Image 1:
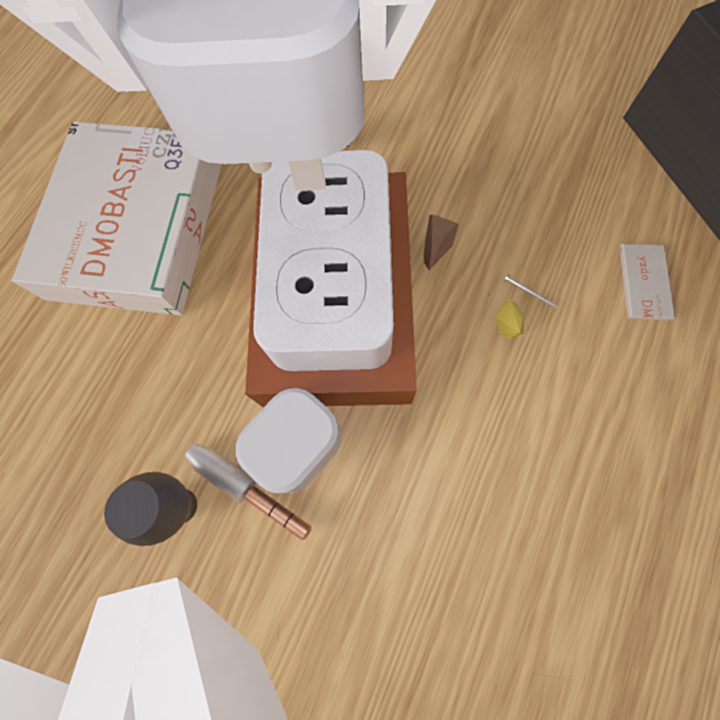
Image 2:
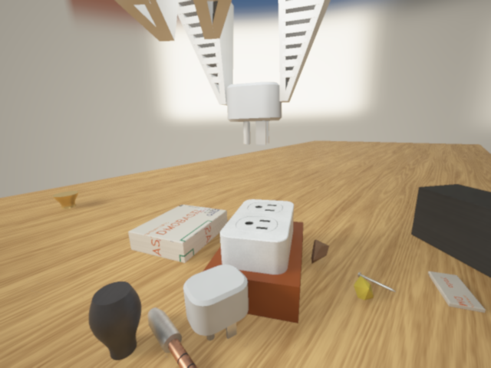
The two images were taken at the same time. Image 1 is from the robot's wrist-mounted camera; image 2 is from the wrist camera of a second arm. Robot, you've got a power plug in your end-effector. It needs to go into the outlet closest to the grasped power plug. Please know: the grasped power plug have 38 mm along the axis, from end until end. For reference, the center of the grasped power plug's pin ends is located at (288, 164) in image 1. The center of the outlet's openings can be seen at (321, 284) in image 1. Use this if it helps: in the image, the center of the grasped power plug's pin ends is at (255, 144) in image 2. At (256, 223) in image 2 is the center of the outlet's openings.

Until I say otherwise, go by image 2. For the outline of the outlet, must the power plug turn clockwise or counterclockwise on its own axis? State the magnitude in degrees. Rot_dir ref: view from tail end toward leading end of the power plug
0.0°

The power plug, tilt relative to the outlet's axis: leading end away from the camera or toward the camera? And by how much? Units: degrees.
0.2° toward

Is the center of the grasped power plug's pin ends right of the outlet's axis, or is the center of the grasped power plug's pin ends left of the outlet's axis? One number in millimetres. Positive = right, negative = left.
+0.3
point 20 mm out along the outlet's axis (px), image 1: (312, 255)
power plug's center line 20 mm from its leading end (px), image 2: (254, 113)
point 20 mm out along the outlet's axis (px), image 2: (256, 198)
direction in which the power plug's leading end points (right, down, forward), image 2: [0.03, 0.97, 0.25]
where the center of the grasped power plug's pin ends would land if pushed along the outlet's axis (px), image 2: (257, 223)
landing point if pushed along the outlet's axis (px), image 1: (322, 284)

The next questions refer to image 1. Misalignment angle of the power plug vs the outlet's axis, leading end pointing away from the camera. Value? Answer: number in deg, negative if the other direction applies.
-0.2
